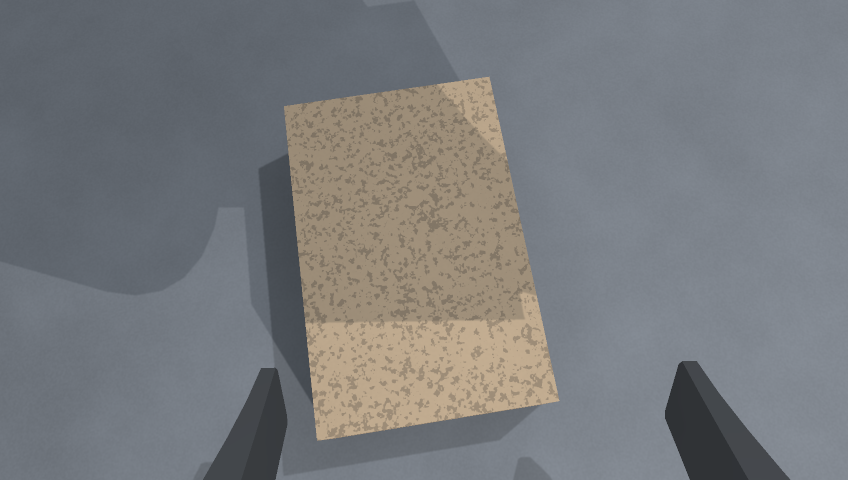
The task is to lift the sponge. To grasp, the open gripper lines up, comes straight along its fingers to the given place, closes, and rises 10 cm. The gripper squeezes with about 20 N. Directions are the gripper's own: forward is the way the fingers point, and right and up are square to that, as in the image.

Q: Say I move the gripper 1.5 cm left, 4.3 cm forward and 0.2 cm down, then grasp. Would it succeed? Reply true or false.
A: true

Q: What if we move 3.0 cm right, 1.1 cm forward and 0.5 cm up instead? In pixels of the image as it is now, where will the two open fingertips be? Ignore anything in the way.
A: [422, 337] and [794, 331]

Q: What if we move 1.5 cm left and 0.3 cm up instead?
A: [207, 385] and [601, 379]

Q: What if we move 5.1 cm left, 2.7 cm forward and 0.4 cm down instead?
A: [104, 326] and [428, 321]

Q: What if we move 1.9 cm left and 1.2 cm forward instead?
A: [207, 355] and [567, 350]

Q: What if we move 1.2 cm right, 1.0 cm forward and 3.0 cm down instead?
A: [354, 444] and [681, 439]

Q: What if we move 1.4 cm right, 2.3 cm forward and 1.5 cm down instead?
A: [362, 368] and [682, 363]
